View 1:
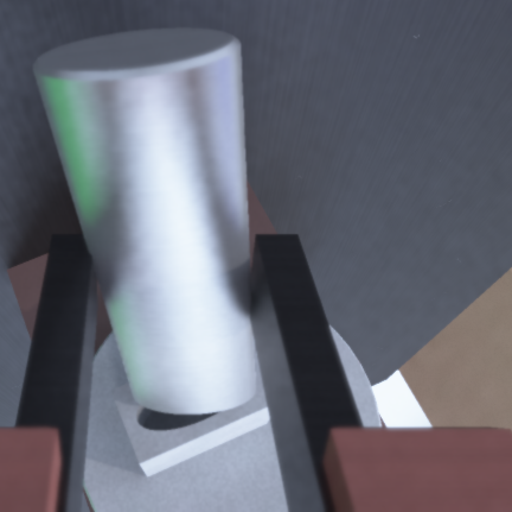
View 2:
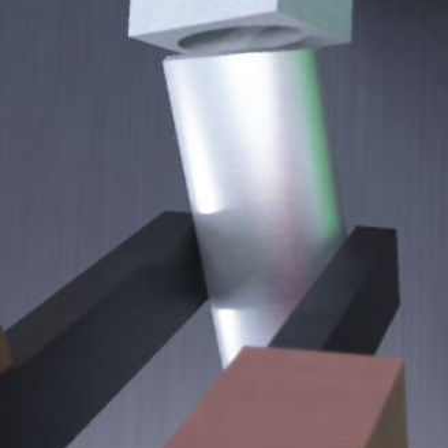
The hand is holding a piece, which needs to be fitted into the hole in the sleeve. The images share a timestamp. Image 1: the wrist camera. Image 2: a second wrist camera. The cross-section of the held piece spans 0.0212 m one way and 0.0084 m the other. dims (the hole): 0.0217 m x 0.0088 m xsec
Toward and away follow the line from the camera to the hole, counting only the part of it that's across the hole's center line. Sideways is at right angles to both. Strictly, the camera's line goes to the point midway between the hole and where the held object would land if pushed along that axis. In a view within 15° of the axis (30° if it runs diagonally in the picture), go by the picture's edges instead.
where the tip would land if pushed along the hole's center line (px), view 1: [193, 395]
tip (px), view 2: [240, 50]
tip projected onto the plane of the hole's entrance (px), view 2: [241, 39]
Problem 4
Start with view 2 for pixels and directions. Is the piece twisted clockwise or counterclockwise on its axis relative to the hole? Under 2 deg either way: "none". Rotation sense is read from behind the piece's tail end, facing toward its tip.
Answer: clockwise
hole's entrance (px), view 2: [240, 39]
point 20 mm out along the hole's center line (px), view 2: [233, 185]
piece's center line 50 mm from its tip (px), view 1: [156, 179]
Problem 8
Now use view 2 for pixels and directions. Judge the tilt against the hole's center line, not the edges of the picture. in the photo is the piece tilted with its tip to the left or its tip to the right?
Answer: left
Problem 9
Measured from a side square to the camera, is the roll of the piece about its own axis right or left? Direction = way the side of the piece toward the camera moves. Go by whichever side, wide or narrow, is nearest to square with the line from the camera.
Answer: left
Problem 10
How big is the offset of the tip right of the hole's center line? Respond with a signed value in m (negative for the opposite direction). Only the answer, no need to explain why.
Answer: 0.0001
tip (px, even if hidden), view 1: [193, 393]
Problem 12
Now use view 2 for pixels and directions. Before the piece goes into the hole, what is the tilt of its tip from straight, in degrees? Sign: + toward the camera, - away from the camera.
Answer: +14°
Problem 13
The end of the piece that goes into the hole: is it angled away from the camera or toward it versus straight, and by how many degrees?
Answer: Toward the camera, 14°
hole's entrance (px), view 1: [194, 396]
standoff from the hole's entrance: 0.0015 m
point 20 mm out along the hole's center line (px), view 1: [194, 367]
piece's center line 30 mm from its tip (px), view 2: [277, 262]
